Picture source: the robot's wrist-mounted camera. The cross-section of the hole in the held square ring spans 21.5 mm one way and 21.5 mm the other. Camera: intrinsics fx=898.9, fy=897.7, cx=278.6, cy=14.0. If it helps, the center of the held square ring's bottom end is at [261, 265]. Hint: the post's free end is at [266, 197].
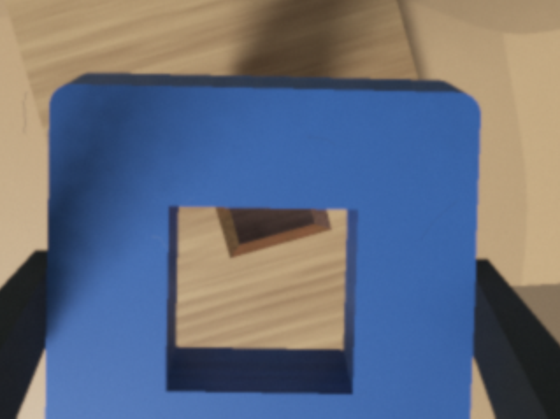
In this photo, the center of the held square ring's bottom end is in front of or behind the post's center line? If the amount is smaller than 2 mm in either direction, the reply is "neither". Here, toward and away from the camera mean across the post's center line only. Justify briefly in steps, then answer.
Leading end at [261, 265], post at [266, 197]
Gap along the axis ≈ 7.3 mm
Pushed straight on, it lands at [261, 248]
Its miss has a component of 51.0 px away from the viewer
Scale that way ≈ 7.26 px/mm
Offset = 51.0 / 7.26 = 7.0 mm
=> behind
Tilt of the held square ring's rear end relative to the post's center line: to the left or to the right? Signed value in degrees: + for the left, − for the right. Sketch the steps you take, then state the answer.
Leading end at [261, 265]
10 mm back along its center line: [261, 293]
If it were straight, that would be at [261, 293]
The difference has a component of 0.0 px to the left
At about 8.55 px/mm, that's 0.0 / 8.55 = 0.0 mm
Its rear end leans asin(0.0 / 10) = 0° that way
=> 0
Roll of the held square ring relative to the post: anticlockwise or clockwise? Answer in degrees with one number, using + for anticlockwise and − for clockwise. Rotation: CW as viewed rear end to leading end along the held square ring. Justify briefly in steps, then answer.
Across its leading end, its midline runs from [70, 262] to [451, 269]
Matched to the post, that would run from [77, 317] to [445, 213]
So it's rolled about 17° clockwise
=> -17
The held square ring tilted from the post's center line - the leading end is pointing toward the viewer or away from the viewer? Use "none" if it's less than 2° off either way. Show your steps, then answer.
If it were straight, the held square ring would be seen about 18° from end-on
It's seen about 18° from end-on
Its rear end leans 18 - 18 = 0°
=> none
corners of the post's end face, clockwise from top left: [218, 170], [293, 149], [315, 223], [239, 245]
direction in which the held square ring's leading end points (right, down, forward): [-0.02, -0.05, 1.00]
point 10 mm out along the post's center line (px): [267, 217]
